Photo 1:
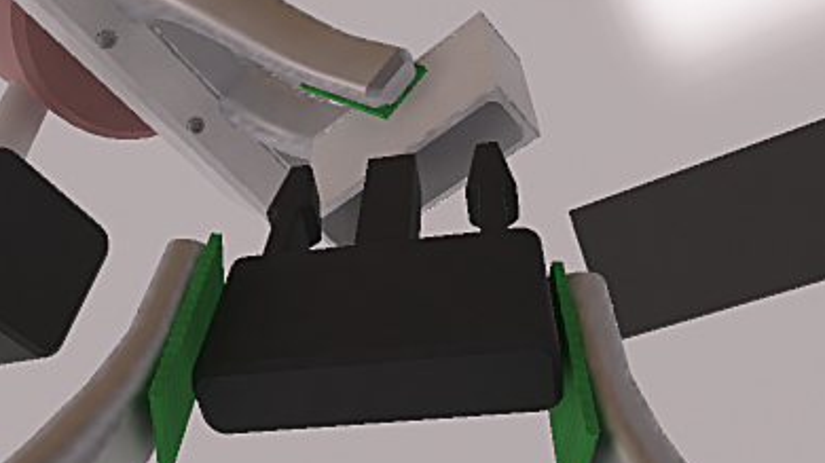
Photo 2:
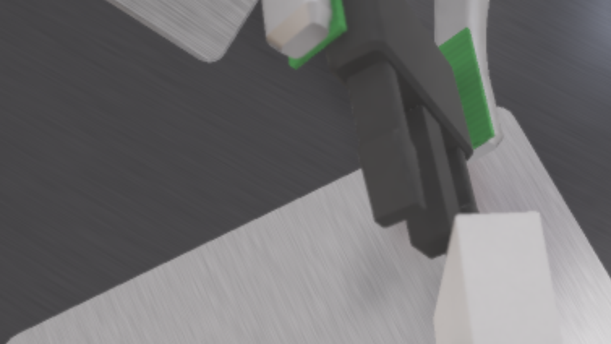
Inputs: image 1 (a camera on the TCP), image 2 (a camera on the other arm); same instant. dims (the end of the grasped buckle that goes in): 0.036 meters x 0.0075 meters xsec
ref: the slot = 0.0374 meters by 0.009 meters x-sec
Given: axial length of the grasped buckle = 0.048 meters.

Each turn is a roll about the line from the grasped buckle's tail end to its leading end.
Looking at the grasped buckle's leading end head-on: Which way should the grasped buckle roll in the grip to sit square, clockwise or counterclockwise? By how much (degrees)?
counterclockwise, 13°
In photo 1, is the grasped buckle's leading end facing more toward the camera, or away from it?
away
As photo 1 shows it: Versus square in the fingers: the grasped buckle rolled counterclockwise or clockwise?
counterclockwise
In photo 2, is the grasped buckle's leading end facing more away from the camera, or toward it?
toward
